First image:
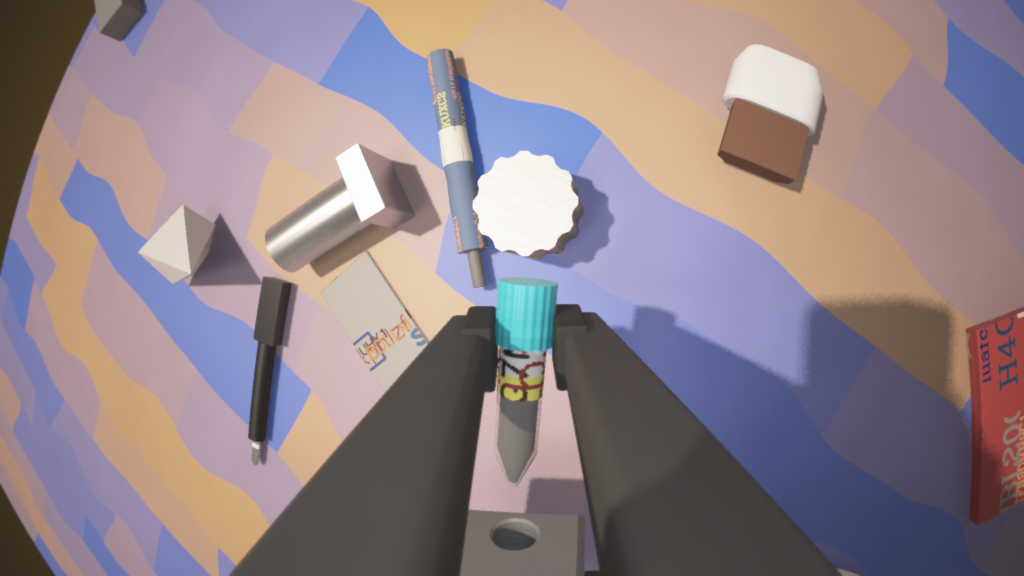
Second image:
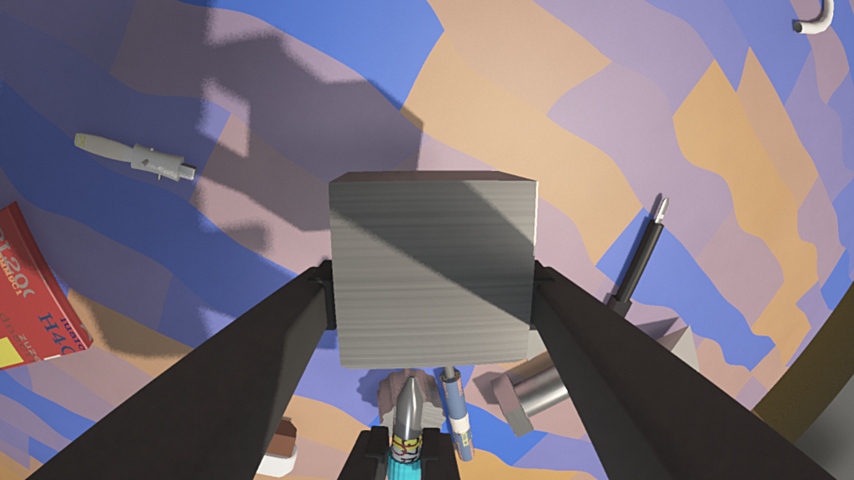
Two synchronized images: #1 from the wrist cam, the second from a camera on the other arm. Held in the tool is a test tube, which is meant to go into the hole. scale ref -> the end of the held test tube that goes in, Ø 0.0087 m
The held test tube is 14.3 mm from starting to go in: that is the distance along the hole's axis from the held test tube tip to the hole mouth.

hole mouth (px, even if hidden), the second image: (411, 326)

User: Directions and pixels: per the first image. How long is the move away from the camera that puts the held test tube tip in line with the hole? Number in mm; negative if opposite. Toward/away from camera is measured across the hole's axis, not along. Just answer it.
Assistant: +0.5
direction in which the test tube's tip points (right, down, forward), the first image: [-0.07, 0.98, 0.17]
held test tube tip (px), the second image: (412, 375)
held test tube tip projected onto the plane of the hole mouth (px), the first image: (514, 535)
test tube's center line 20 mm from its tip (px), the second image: (407, 428)
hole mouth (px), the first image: (514, 533)

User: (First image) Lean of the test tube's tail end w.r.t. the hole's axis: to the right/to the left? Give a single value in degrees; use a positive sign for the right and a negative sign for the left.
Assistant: +5.6

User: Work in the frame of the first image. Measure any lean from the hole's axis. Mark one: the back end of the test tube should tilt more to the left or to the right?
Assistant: left

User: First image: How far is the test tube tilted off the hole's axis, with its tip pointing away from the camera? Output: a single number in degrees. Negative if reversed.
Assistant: -4.7

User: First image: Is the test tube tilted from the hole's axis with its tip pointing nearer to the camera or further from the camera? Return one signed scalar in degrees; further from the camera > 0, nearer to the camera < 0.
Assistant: -4.7
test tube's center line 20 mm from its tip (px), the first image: (519, 394)
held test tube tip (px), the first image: (512, 484)

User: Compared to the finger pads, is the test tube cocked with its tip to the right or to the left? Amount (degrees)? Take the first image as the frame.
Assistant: 5.4 degrees left
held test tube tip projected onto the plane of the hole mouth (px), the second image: (411, 327)
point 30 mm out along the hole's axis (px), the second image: (413, 420)
